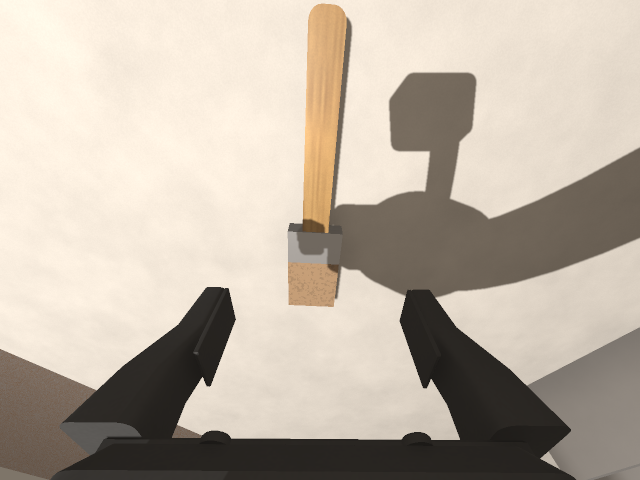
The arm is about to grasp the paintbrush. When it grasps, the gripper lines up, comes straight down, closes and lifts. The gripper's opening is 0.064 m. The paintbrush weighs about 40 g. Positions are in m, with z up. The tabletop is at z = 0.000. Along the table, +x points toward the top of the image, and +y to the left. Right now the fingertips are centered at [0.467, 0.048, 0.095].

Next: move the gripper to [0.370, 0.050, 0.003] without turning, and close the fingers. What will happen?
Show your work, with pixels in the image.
Open fingertips: [281, 307] and [352, 308]
Their height above the table: 0.003 m
Way in: clear.
Between the pads: nothing. They close 0.003 m to the side of it.
Answer: The fingers miss it, and close on air.

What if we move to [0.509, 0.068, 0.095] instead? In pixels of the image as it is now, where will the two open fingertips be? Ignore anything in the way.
[135, 197] and [357, 200]

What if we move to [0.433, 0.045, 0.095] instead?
[252, 359] and [395, 360]
